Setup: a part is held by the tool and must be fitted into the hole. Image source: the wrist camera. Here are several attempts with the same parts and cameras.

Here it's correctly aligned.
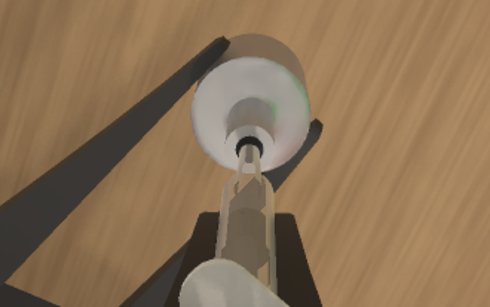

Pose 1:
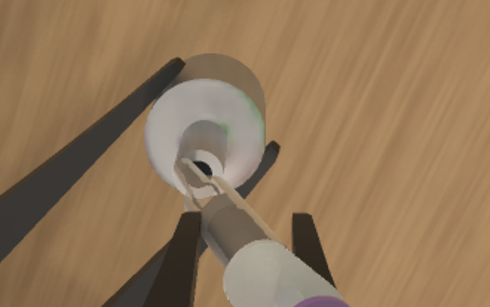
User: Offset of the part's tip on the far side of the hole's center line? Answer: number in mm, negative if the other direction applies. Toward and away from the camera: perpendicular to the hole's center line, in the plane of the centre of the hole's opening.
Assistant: -1.0

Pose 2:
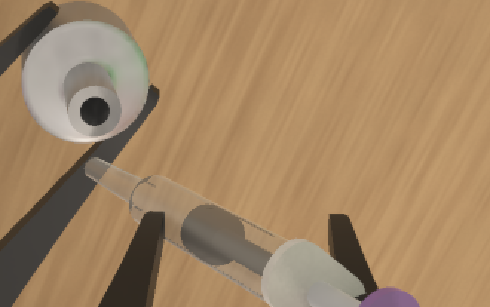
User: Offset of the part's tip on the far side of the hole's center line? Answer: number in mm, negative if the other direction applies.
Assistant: 10.5

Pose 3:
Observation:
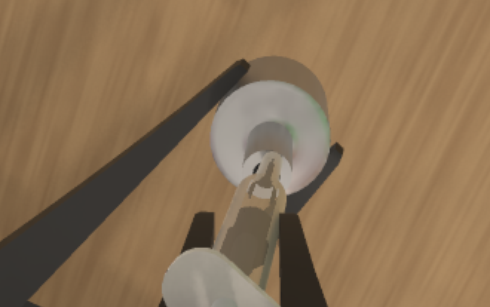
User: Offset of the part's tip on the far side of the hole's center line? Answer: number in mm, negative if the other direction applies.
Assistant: -3.1

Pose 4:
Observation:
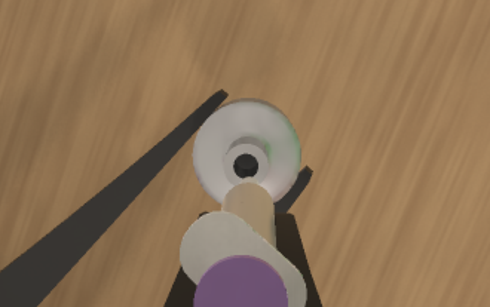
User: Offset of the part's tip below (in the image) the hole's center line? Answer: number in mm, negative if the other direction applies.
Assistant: 1.5

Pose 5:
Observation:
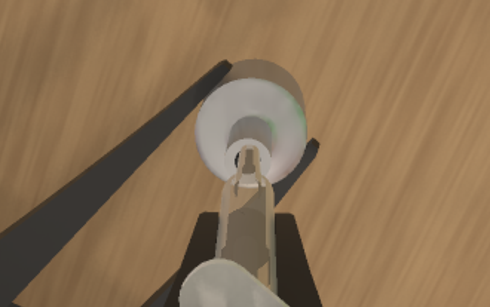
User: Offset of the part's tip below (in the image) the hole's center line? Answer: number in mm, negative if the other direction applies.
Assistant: -6.2

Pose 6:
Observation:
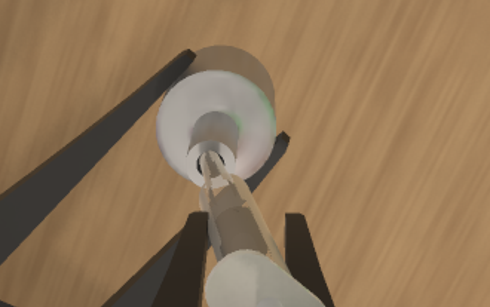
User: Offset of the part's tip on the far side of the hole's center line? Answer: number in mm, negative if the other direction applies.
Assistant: -1.5
